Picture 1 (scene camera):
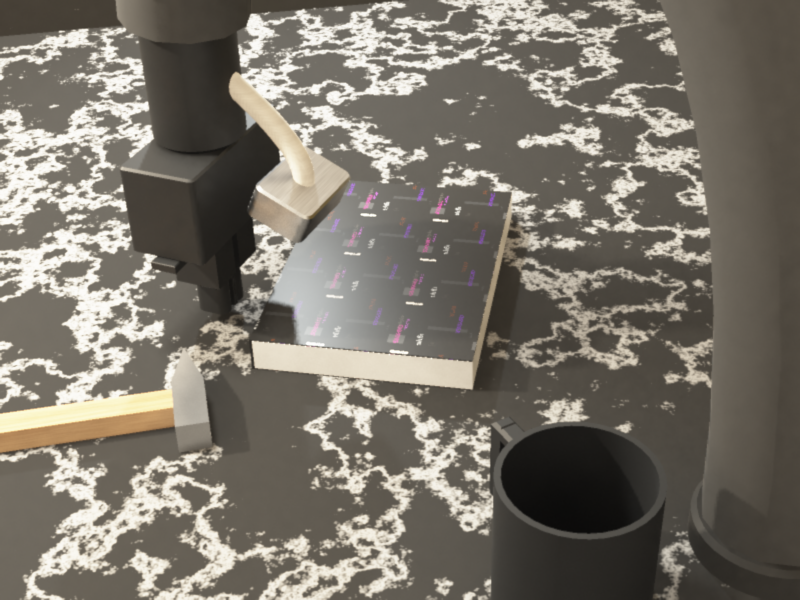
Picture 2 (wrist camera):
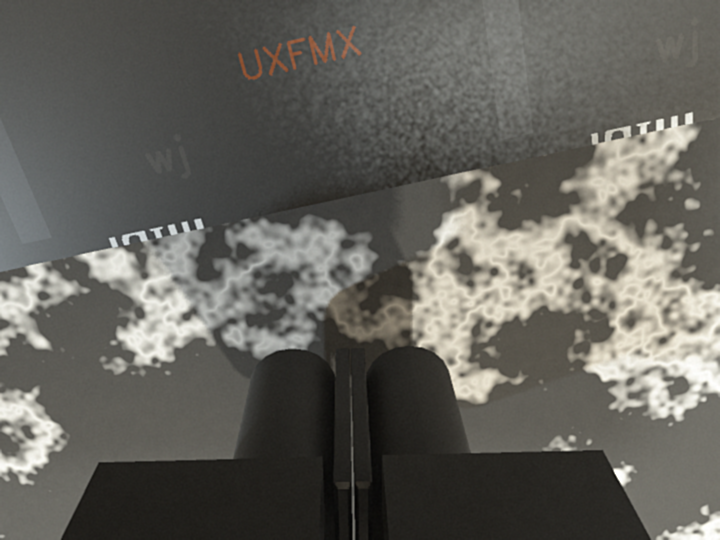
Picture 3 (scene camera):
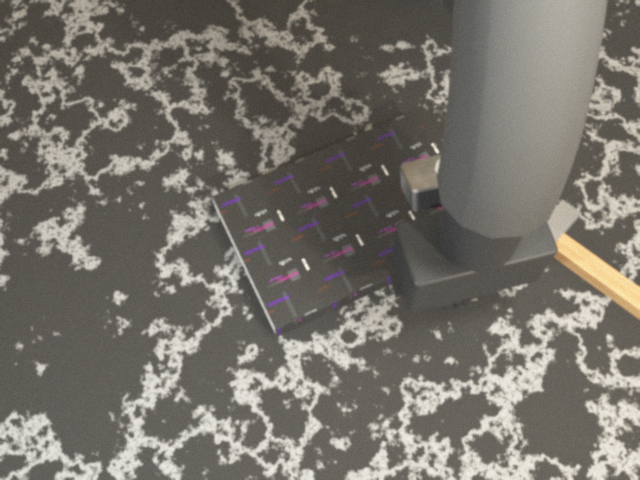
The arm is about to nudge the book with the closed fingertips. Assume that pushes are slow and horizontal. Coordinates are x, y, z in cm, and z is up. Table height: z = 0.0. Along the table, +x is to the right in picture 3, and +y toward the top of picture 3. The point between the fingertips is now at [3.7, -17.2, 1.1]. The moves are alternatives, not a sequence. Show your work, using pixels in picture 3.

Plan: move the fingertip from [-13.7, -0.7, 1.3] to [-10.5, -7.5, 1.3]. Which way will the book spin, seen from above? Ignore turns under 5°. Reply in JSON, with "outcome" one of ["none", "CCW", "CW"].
Center of mass: [348, 218]
Path: [264, 140] to [296, 201]
Looking along the push, its line passes 3.6 cm right of the center of mass.
Pushing on the right turns it counterclockwise.
Answer: {"outcome": "CCW"}

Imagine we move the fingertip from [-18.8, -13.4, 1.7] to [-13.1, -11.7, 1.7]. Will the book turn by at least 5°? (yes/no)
Center of mass: [348, 218]
Path: [205, 257] to [268, 239]
Looking along the push, its line passes 0.1 cm right of the center of mass.
That leaves almost no lever to turn it.
Answer: no

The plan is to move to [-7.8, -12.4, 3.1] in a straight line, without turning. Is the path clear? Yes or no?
Path of the gripper's tip: [453, 296] to [325, 240]
Height above the table: 1.1 cm to 3.1 cm
After 3.1 cm, a finger hits the book at [402, 270].
Answer: No
